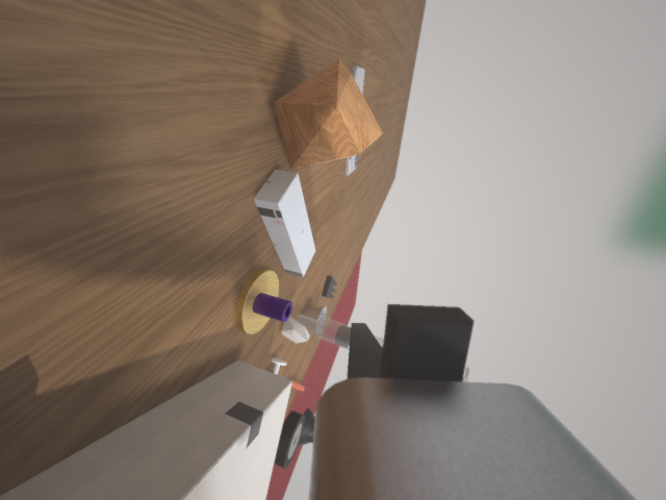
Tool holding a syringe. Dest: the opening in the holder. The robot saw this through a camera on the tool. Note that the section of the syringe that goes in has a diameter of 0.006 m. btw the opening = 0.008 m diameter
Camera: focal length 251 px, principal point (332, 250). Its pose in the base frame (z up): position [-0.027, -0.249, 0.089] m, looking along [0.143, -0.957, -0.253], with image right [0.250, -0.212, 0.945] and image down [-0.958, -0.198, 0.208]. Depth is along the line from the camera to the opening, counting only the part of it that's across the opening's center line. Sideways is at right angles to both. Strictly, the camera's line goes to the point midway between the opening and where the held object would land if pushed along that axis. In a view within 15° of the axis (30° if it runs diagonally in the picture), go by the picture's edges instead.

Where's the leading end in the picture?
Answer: (298, 318)
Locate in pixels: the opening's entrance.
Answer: (287, 311)
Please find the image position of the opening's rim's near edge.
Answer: (285, 311)
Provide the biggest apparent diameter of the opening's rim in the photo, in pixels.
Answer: 13 px
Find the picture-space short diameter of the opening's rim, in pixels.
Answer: 4 px
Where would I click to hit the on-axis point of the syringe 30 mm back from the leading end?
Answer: (338, 333)
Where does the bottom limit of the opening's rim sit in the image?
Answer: (285, 317)
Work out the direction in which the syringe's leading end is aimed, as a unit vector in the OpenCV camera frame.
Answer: [-0.84, -0.17, 0.51]
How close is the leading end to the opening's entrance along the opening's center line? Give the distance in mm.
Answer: 7.8 mm
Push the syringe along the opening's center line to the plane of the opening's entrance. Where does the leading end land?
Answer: (287, 314)
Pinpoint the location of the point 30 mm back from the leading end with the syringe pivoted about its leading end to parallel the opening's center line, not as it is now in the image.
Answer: (342, 331)
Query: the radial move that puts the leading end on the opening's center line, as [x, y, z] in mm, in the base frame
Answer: [2.0, 0.7, 0.0]
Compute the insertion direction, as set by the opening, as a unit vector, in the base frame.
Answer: [0.00, 0.00, -1.00]
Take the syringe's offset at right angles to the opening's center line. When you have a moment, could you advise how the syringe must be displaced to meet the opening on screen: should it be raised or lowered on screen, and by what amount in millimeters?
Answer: Raised, 1.9 mm
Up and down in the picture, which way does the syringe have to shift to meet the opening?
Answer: Up
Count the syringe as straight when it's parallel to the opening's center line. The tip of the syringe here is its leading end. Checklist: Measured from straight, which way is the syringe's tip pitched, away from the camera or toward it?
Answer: The tip is pitched 16° away from the camera.
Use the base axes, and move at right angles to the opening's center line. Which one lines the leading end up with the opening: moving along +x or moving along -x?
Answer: +x
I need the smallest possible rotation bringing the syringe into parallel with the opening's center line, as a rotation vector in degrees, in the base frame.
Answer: [16, 1, 0]
